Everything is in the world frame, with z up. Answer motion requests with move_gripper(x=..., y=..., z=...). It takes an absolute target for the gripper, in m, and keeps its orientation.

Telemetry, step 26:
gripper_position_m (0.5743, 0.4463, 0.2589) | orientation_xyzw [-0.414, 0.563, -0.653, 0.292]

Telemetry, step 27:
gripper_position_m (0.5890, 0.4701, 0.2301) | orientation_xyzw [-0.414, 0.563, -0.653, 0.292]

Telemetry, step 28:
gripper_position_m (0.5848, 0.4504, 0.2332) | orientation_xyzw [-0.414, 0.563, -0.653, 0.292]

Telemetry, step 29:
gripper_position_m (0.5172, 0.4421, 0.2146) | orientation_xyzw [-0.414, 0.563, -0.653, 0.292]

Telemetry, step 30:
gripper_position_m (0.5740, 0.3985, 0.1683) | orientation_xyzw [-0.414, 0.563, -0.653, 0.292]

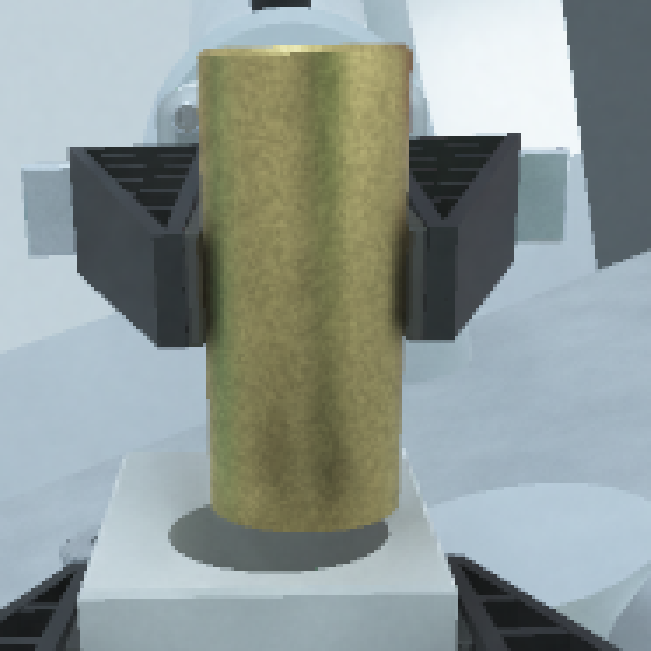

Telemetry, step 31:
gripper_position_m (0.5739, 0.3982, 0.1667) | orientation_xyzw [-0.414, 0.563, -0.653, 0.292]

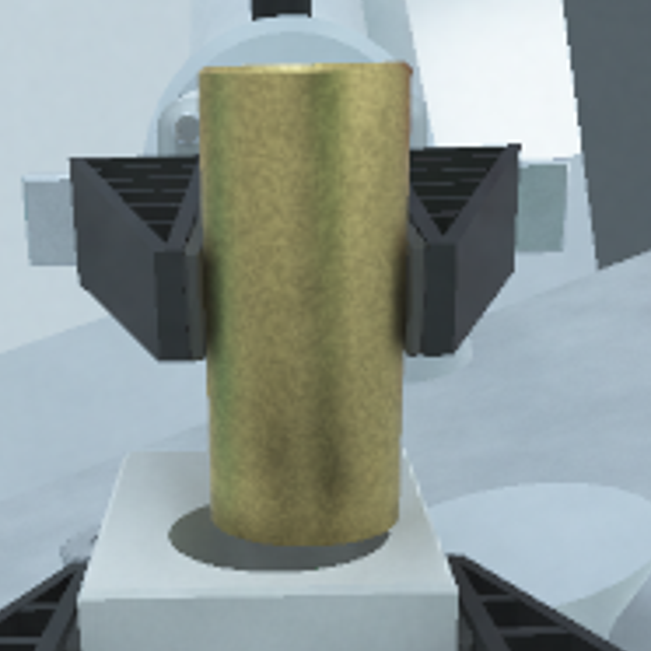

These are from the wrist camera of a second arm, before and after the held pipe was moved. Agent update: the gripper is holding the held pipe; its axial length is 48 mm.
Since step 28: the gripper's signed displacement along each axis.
(-0.0109, -0.0522, -0.0665)
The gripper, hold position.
move_gripper(x=0.5739, y=0.3982, z=0.1667)
